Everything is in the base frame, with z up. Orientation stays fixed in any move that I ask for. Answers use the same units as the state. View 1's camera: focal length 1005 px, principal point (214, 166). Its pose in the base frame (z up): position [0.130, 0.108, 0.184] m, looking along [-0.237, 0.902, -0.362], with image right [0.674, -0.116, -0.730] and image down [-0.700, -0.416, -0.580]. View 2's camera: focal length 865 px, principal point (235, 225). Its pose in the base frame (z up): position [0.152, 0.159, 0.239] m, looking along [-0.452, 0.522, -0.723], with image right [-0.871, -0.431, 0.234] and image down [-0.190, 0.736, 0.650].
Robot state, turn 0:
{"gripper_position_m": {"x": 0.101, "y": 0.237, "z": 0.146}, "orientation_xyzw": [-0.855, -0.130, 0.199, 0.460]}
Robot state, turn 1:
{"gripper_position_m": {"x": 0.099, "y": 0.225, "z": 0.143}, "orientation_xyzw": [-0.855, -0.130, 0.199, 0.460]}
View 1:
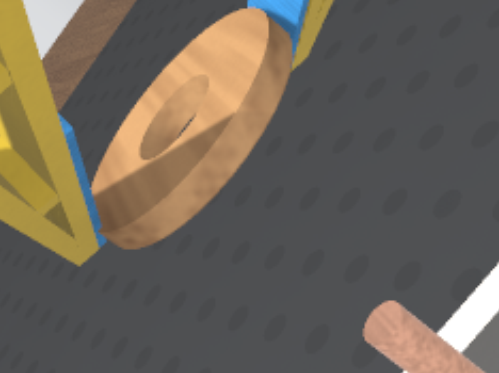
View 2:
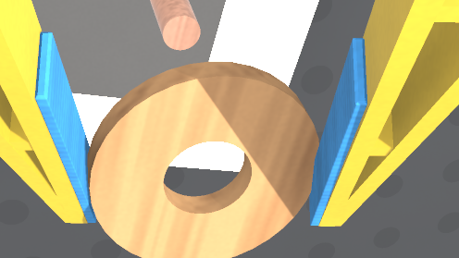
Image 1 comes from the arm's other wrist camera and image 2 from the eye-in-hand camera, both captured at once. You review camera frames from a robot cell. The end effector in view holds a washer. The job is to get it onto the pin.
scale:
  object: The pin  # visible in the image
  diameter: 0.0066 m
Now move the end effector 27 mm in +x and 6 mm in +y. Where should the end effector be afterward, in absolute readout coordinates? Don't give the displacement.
{"x": 0.126, "y": 0.231, "z": 0.143}

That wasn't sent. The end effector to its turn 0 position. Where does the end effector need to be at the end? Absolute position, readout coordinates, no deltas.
{"x": 0.101, "y": 0.237, "z": 0.146}

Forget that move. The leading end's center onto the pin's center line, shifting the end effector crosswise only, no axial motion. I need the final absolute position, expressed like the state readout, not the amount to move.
{"x": 0.095, "y": 0.223, "z": 0.143}
